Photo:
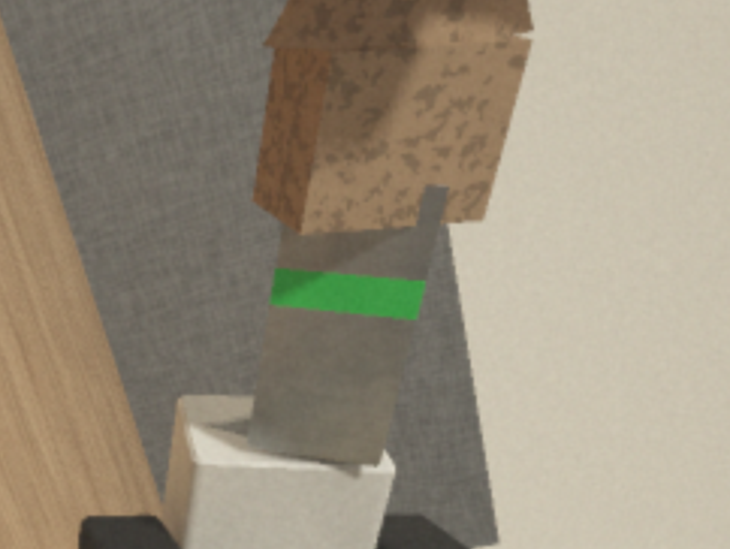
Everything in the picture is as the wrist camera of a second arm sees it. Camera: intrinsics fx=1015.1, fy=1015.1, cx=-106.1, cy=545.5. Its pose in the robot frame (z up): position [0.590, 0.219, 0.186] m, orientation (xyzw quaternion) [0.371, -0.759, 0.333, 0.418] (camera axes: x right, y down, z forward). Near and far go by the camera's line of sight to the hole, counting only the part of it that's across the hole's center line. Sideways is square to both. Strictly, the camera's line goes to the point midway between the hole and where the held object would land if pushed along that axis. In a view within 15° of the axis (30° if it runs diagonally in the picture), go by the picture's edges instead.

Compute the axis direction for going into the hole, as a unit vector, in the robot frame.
[-0.93, 0.00, -0.37]

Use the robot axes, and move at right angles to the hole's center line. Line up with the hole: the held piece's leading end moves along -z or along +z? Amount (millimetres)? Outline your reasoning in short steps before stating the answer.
Move right ≈ -3.3 mm, along [-0.37, 0.11, 0.92]
Move farther from the camera ≈ 4.0 mm, along [-0.04, -0.99, 0.11]
z: -3.3 × 0.92 + 4.0 × 0.11 = -2.6 mm
So: 2.6 mm -z

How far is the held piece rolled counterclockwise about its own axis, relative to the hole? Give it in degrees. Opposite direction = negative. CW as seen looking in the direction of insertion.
+13

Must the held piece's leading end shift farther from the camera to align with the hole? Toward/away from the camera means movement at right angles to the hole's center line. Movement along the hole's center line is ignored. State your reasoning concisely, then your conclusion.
Tip at (315, 441), hole at (279, 427)
Gap along the axis ≈ 0.9 mm
Pushed straight in, it lands at (313, 450)
Its miss has a component of 17.5 px closer to the camera
Scale that way ≈ 4.37 px/mm
Offset = 17.5 / 4.37 = 4.0 mm
So: yes

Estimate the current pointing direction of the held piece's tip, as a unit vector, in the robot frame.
[-0.93, -0.05, -0.36]

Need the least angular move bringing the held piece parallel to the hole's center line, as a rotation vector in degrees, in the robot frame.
[1, -1, -3]

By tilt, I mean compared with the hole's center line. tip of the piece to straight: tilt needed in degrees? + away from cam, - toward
-3°

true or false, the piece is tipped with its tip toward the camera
false

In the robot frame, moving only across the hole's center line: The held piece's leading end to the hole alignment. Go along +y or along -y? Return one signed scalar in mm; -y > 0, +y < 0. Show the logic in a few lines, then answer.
Move right ≈ -3.3 mm, along [-0.37, 0.11, 0.92]
Move farther from the camera ≈ 4.0 mm, along [-0.04, -0.99, 0.11]
y: -3.3 × 0.11 + 4.0 × -0.99 = -4.3 mm
So: +4.3

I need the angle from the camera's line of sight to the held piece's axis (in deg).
63

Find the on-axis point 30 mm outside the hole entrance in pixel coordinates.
(345, 87)

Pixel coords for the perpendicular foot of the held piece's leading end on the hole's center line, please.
(281, 419)

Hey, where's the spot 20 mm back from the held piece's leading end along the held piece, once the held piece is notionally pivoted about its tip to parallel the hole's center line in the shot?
(363, 218)
